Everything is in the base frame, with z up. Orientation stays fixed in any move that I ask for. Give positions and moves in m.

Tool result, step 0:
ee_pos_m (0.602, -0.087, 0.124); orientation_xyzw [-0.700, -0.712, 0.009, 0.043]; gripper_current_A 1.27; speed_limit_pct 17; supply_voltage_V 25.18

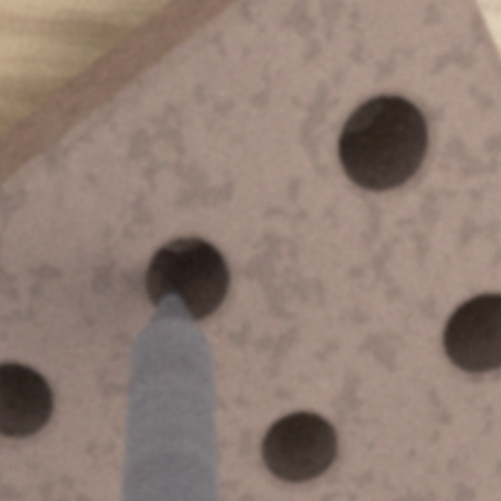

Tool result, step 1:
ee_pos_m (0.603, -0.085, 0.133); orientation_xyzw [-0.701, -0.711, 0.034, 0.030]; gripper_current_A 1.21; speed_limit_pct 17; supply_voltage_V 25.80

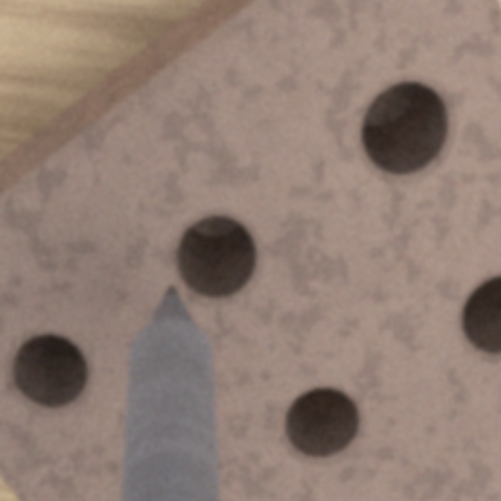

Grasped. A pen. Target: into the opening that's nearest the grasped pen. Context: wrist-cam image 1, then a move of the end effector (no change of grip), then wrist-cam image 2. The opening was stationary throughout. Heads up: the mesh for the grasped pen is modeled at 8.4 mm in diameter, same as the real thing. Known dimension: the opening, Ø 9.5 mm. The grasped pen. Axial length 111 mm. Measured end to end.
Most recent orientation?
[-0.701, -0.711, 0.034, 0.030]
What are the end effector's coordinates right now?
(0.603, -0.085, 0.133)
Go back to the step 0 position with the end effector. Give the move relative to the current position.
(-0.001, -0.002, -0.009)
